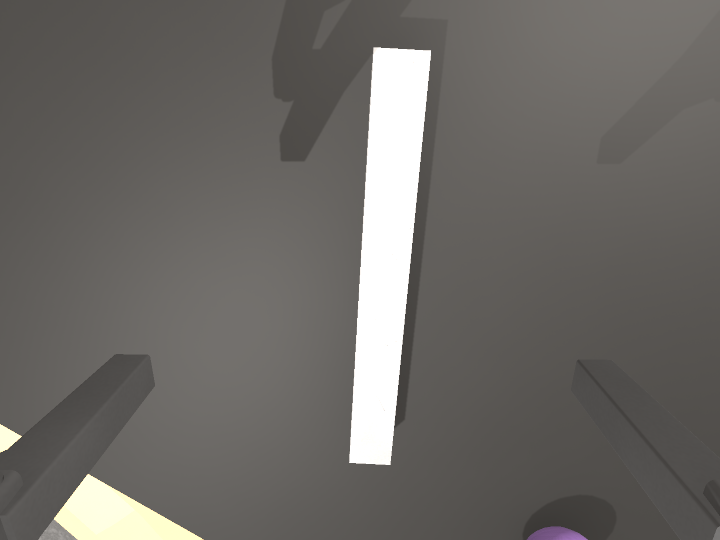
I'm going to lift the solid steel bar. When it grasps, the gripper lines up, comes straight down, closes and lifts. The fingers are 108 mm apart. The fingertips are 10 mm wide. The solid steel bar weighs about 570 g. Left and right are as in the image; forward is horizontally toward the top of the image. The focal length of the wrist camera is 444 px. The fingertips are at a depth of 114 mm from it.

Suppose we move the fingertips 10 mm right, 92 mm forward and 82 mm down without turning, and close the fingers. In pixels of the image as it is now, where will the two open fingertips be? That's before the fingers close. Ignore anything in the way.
[242, 24] and [542, 26]

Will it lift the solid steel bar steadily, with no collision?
No.

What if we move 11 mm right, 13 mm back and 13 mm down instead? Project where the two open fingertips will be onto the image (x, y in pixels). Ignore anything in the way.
[216, 382] and [583, 386]

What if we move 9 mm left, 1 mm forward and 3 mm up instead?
[111, 374] and [542, 379]

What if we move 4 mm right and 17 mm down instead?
[191, 338] and [559, 342]

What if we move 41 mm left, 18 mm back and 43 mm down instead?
[100, 348] and [397, 351]
